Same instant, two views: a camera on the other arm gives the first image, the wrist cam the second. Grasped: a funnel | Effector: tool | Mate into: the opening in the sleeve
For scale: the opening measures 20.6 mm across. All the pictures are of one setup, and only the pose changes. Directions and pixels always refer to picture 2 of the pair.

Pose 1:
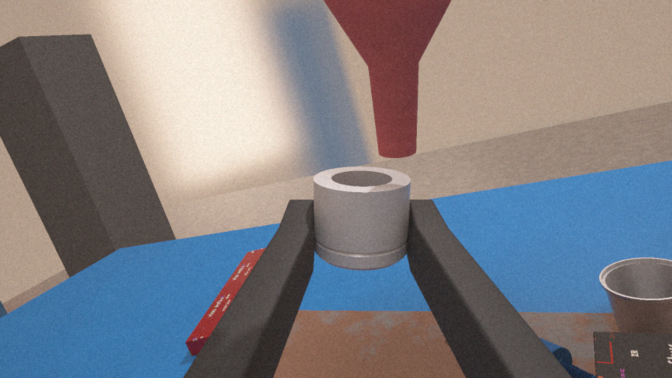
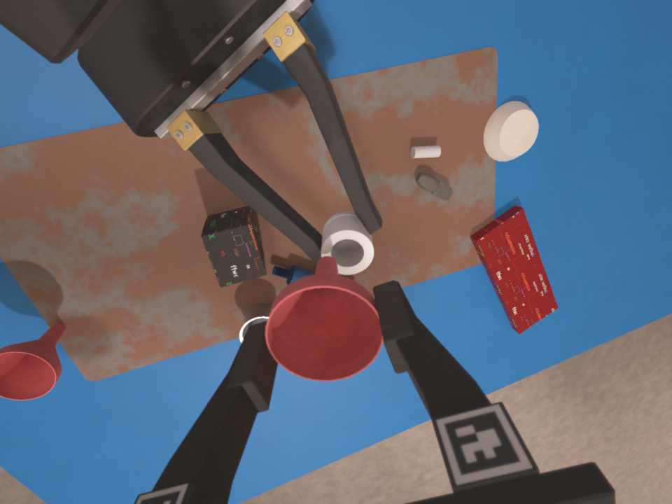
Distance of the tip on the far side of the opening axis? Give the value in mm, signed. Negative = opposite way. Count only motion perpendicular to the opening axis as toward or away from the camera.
2.0
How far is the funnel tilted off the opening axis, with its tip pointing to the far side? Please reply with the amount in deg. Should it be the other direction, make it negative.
8
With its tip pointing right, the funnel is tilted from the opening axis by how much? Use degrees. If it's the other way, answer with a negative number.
-1

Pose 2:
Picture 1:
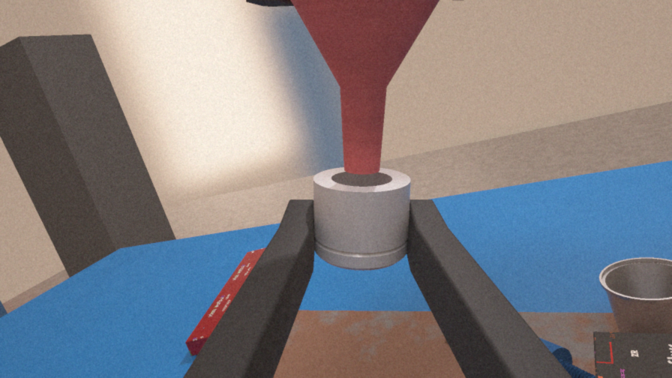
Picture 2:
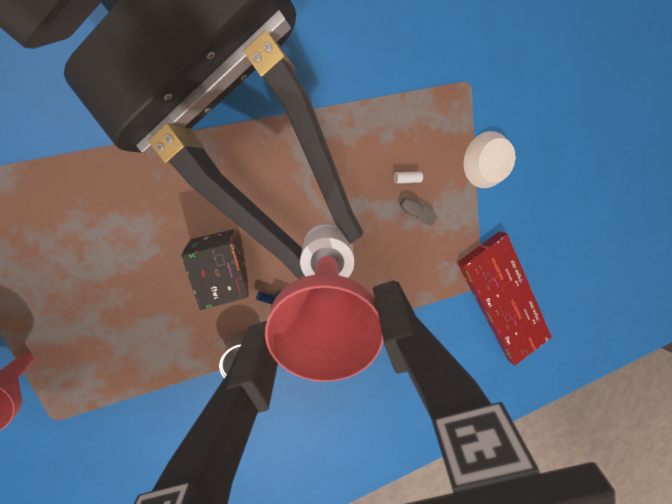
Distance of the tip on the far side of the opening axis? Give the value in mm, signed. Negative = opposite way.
0.0
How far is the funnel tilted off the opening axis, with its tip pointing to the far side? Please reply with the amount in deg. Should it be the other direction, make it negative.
0
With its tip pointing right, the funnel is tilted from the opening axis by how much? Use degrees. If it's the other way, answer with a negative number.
0
